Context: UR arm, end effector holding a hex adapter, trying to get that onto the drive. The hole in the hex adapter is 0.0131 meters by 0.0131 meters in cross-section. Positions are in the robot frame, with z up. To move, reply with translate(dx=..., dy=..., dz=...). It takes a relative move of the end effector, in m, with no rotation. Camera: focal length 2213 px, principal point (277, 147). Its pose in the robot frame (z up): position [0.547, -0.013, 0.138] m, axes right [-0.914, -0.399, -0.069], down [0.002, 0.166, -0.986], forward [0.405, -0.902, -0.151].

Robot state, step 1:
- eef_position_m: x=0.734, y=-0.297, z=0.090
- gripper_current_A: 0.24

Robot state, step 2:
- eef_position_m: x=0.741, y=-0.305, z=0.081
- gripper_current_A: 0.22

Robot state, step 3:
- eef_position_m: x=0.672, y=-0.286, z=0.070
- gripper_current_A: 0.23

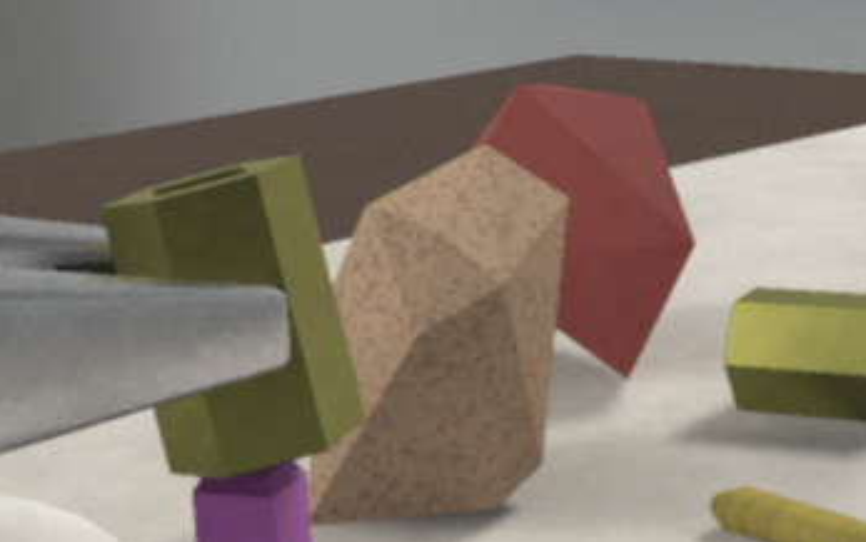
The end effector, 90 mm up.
translate(dx=0.000, dy=0.000, dz=0.090)

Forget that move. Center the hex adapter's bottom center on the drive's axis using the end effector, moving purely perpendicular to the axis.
translate(dx=0.003, dy=0.000, dz=0.000)

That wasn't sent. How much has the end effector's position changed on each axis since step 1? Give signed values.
x=-0.062, y=0.011, z=-0.020
